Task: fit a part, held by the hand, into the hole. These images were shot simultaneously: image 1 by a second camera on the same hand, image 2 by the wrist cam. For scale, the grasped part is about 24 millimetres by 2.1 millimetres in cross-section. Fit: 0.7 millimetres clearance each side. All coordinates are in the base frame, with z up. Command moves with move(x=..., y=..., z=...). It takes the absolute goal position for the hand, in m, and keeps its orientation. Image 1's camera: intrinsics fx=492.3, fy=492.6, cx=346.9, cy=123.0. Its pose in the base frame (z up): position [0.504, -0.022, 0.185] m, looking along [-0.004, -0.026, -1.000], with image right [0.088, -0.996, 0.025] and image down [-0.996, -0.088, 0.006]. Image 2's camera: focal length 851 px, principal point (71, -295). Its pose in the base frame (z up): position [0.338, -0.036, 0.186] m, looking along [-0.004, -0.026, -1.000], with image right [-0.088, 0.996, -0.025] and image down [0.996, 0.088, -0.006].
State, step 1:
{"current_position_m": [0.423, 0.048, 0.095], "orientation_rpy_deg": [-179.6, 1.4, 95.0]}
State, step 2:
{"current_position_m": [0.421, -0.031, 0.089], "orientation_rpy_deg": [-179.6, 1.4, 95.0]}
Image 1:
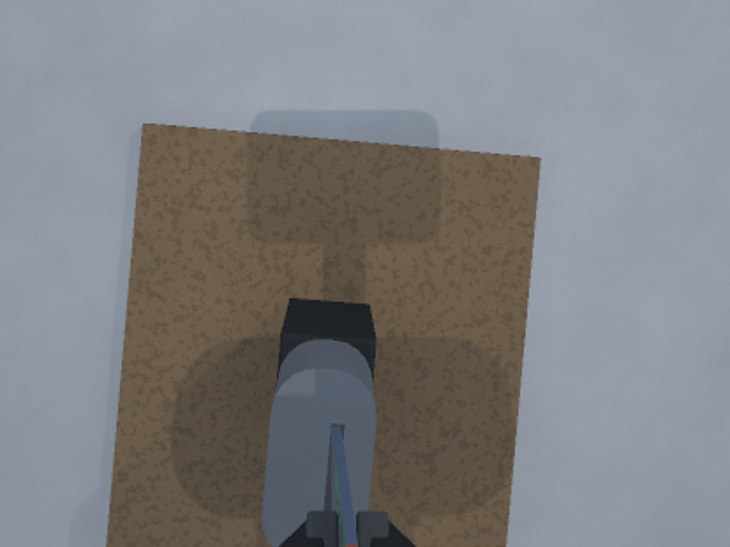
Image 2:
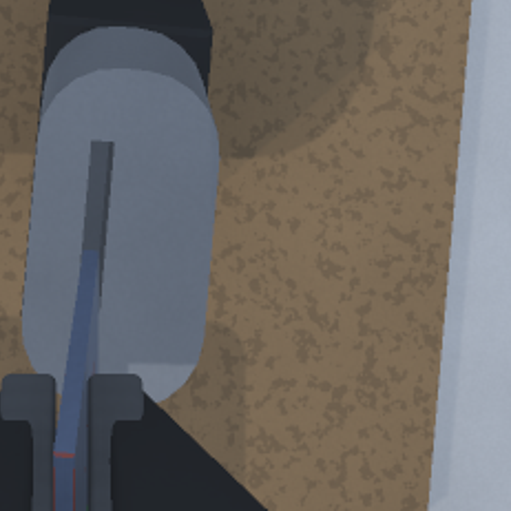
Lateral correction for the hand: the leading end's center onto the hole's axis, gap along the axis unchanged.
move(x=0.413, y=-0.031, z=0.089)
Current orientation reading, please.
[-179.6, 1.4, 95.0]
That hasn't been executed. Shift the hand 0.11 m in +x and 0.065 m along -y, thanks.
move(x=0.531, y=-0.096, z=0.089)
